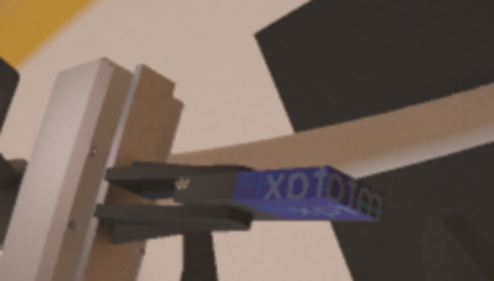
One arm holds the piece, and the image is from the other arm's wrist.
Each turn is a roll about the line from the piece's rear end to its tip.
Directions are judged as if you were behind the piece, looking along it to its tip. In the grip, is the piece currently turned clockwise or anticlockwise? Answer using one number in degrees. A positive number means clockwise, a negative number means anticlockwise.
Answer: 5

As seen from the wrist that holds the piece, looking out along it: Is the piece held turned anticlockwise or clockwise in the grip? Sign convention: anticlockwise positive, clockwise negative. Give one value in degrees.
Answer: -5

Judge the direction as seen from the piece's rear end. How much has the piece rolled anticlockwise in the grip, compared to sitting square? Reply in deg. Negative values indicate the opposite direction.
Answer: -5
